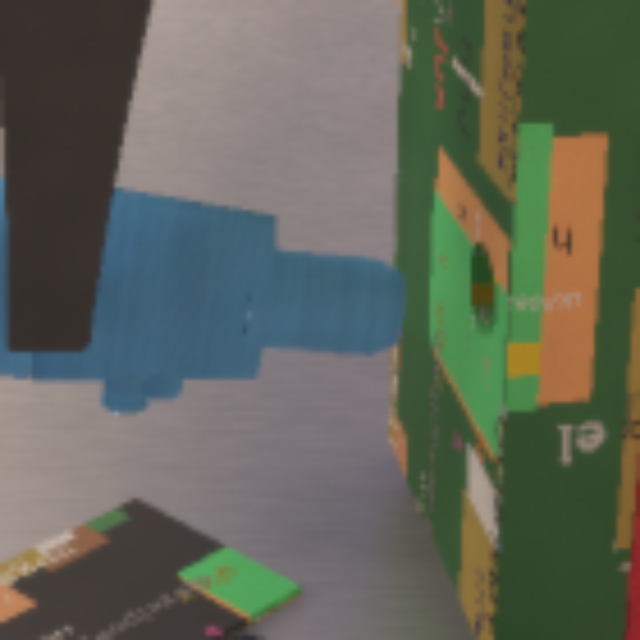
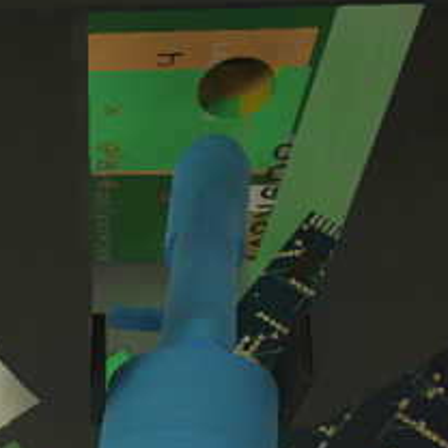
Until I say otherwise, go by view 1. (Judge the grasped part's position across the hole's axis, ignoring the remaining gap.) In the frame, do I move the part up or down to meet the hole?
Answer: up
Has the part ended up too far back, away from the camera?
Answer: Yes
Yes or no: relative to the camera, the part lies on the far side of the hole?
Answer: Yes
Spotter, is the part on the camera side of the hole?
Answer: No
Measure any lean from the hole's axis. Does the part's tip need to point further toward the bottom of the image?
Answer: No
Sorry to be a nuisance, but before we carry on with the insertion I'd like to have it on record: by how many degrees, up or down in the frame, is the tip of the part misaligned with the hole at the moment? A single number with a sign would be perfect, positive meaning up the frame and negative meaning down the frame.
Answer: -9°
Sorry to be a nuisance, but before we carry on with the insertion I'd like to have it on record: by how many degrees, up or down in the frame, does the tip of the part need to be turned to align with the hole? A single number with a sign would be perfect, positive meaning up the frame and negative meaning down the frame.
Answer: +9°
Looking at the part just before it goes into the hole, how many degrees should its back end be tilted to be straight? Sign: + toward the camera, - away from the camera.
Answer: +2°
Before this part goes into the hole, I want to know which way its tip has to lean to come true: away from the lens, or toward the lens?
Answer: Away from the lens
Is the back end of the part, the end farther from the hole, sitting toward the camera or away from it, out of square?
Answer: Away from it
